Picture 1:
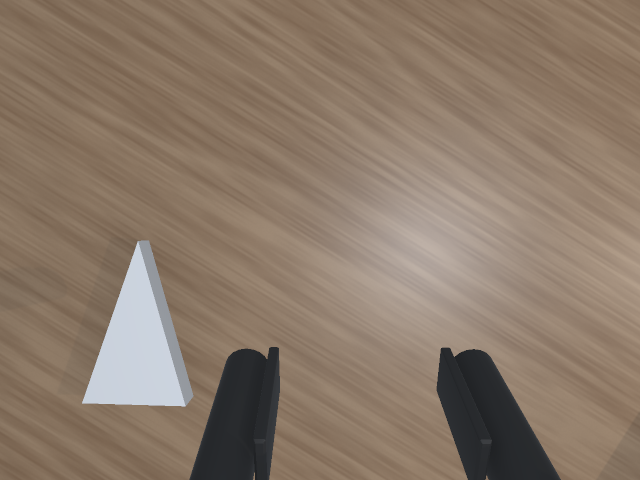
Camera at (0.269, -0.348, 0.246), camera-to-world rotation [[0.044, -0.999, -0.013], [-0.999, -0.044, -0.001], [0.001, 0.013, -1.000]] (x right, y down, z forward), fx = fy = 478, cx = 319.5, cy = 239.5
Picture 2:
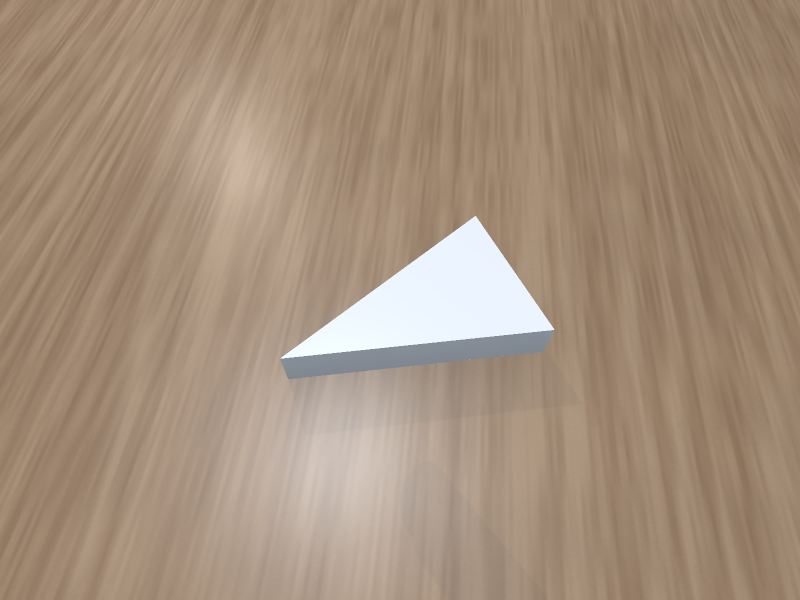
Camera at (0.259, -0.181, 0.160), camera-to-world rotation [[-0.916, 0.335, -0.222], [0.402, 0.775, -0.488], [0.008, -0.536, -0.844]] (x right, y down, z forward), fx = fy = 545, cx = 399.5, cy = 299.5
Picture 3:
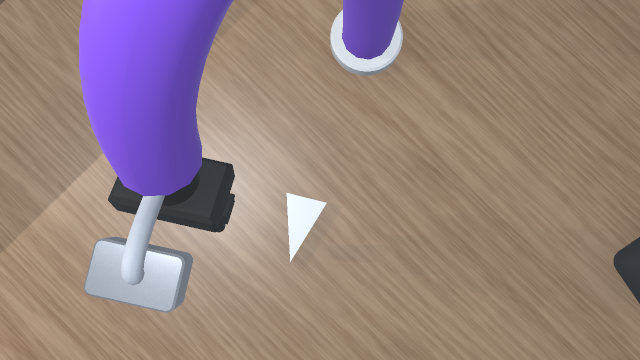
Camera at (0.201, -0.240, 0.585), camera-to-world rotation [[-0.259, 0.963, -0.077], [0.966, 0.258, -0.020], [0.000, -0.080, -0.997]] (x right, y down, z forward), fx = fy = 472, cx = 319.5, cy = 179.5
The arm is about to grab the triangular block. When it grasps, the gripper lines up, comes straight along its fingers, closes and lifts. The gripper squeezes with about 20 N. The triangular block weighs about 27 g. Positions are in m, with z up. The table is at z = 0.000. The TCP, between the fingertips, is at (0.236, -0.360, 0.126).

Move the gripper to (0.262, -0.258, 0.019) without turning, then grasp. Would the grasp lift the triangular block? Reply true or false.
false

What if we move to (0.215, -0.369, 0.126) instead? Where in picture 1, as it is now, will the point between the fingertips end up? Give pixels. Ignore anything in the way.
(391, 452)

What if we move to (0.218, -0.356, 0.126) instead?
(339, 437)

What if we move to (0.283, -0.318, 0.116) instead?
(209, 178)

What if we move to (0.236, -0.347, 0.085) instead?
(309, 332)

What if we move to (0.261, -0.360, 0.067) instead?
(349, 258)

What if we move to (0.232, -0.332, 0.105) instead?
(257, 355)
